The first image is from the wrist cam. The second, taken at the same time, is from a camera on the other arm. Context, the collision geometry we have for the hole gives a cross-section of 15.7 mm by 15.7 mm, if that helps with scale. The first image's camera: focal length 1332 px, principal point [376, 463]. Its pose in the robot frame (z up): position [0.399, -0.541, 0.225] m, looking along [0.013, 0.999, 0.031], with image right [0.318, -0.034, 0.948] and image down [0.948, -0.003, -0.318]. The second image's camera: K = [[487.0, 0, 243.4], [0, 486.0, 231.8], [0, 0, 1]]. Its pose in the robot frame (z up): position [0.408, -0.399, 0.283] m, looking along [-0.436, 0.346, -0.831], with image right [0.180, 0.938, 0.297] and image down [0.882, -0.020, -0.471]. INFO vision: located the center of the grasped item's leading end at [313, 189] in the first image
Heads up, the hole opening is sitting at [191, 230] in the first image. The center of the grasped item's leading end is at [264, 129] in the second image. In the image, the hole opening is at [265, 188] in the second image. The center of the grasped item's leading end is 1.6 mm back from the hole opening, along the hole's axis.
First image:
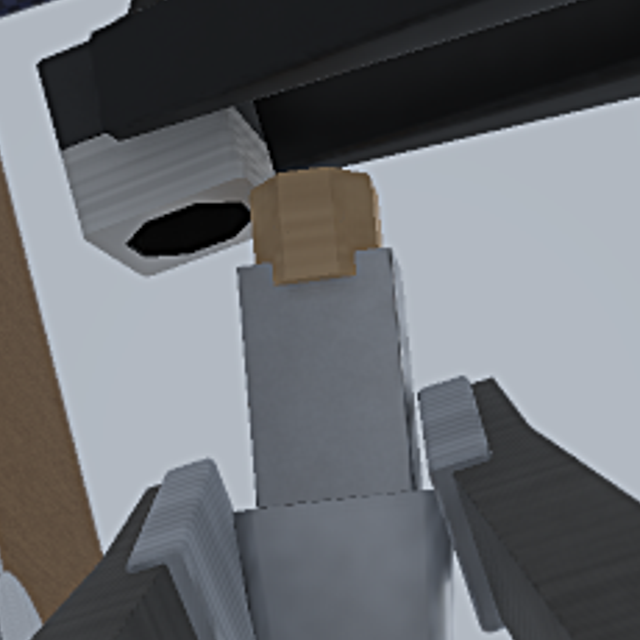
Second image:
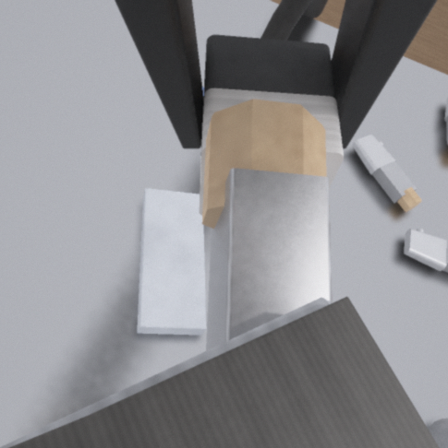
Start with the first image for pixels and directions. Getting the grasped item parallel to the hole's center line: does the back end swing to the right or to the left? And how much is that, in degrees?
11 deg right
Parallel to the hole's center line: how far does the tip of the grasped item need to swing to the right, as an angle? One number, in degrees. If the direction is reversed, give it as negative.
-11
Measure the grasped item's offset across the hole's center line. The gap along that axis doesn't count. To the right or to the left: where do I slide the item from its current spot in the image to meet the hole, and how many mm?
To the left, 16.6 mm
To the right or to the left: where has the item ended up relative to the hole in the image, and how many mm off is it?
To the right, 16.6 mm
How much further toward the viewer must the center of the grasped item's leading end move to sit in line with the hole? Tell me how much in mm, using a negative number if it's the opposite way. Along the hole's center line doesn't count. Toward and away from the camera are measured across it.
-6.2
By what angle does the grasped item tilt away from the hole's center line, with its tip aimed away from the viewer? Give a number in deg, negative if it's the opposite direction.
-2
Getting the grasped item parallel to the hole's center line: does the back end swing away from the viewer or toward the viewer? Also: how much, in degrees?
2 deg toward
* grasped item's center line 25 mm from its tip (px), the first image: [331, 383]
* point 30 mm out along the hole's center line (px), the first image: [254, 447]
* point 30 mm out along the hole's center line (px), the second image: [271, 363]
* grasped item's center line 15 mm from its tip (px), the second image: [262, 232]
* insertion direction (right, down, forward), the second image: [-0.01, -0.89, 0.46]
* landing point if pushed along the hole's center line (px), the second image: [263, 120]
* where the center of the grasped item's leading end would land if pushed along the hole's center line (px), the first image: [310, 177]
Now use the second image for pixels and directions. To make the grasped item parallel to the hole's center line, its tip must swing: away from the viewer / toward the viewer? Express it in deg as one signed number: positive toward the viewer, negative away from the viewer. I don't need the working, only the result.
-11
